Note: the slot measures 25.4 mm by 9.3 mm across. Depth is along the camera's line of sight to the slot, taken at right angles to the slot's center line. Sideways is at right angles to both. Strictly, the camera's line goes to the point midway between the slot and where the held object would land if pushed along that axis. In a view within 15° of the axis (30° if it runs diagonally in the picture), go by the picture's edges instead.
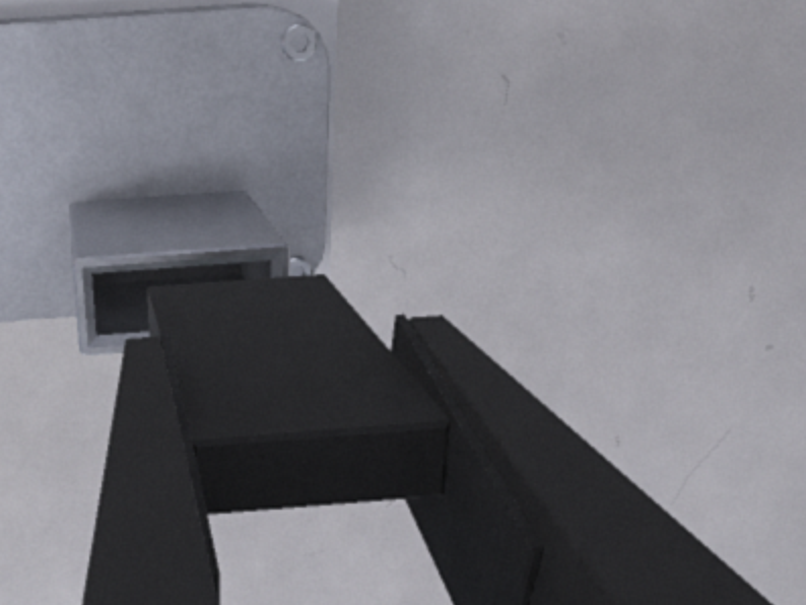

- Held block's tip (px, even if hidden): (235, 307)
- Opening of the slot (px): (183, 301)
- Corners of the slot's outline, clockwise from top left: (92, 276), (272, 262), (272, 325), (96, 338)
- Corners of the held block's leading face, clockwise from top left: (150, 289), (319, 276), (318, 325), (152, 337)
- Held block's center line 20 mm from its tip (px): (262, 358)
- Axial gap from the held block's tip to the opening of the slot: 5.7 mm
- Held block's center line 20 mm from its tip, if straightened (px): (262, 360)
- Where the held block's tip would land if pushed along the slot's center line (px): (229, 294)
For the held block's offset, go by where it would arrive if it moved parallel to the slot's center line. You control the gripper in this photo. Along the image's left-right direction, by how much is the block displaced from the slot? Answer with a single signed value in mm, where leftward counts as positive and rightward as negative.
-6.2 mm
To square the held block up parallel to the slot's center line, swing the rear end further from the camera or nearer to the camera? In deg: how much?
1° further
